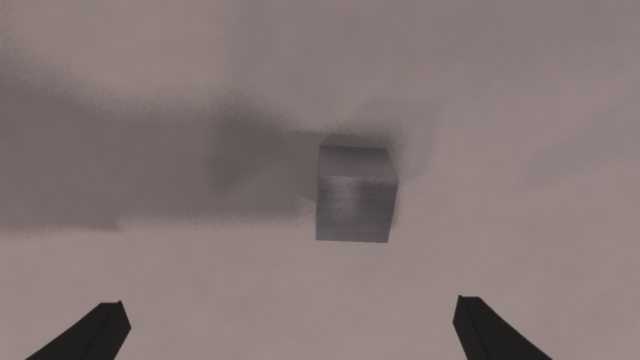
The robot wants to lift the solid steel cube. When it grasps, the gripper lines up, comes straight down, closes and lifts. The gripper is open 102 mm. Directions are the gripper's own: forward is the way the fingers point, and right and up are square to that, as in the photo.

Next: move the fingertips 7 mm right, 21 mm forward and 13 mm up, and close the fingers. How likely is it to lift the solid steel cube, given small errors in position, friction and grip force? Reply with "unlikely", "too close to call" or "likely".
too close to call

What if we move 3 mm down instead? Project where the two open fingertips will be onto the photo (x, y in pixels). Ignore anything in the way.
(129, 321) and (453, 316)

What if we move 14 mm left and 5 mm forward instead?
(88, 304) and (405, 298)
